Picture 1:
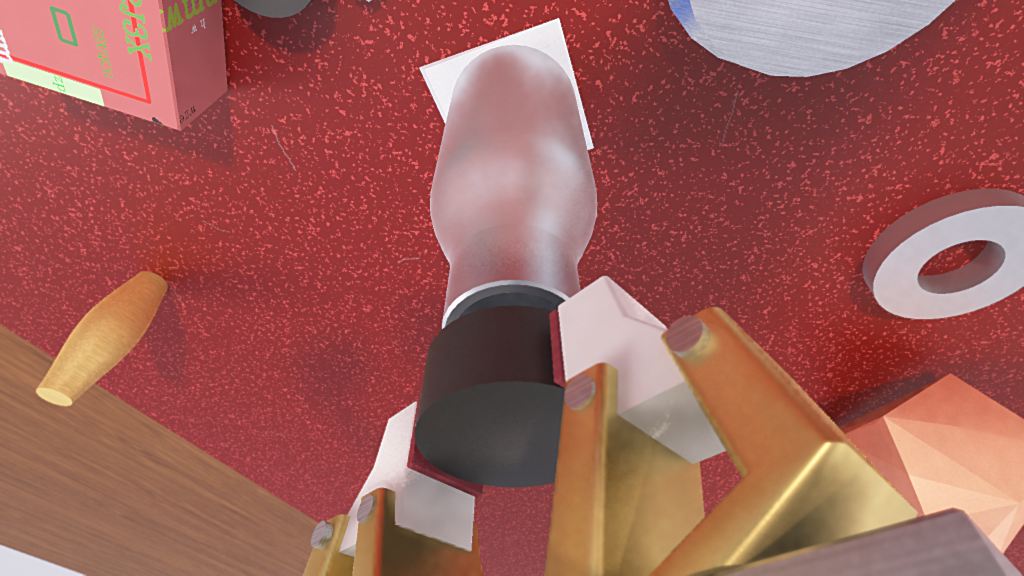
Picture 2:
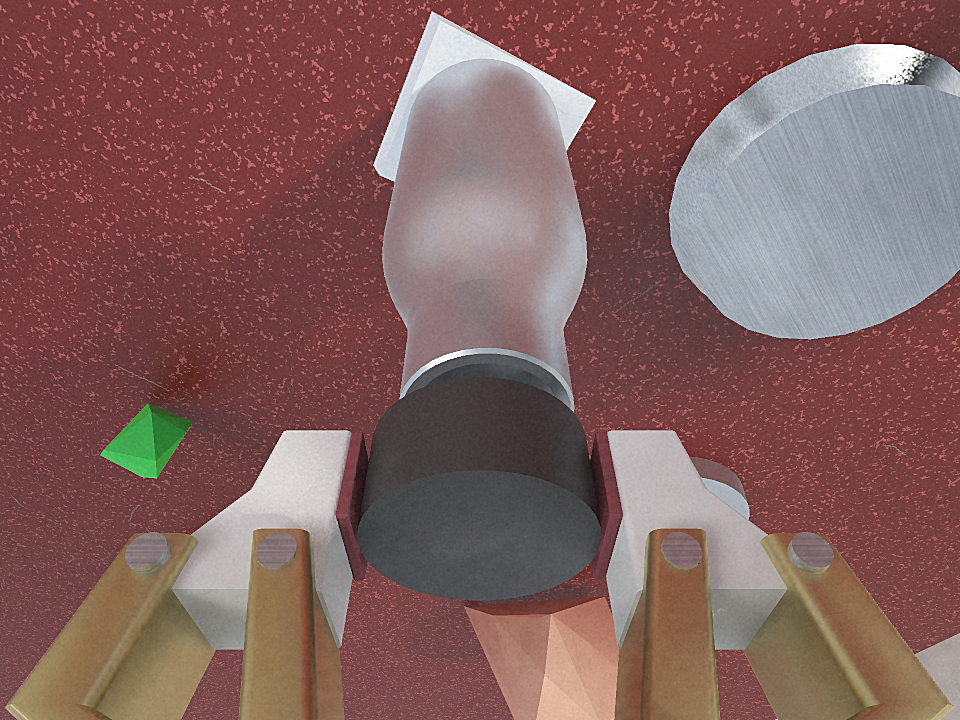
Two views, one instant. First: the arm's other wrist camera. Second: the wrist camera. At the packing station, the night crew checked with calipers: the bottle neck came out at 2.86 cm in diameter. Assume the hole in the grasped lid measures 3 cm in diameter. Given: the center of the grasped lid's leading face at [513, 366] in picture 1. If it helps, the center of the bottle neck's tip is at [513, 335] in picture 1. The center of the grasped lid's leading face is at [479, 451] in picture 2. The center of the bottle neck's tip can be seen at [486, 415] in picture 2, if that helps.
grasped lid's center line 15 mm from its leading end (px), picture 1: [513, 435]
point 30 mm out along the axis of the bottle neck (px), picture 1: [513, 479]
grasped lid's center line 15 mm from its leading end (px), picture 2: [479, 536]
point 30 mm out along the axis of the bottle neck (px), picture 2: [488, 592]
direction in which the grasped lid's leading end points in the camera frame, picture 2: [0.00, -0.68, 0.73]
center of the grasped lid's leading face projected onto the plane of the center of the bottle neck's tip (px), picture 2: [479, 420]
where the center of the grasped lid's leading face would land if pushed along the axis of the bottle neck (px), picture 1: [513, 340]
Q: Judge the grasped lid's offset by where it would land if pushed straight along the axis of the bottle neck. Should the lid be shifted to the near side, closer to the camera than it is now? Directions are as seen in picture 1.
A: Yes
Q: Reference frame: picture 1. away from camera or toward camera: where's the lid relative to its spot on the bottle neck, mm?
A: away from camera, 1.6 mm
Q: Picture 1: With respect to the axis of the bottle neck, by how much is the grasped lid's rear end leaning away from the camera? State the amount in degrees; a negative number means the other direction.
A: 0
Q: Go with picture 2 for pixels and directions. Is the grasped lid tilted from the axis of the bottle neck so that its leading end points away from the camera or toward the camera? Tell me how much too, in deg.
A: 0 degrees
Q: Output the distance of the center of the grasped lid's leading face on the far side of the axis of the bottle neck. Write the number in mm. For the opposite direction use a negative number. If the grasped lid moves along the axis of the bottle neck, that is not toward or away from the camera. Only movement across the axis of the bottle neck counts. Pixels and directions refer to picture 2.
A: +1.2
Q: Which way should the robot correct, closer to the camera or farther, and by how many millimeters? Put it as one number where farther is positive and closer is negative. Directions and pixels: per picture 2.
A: -1.2 mm
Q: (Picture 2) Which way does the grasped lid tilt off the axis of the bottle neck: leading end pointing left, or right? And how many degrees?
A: 0 degrees
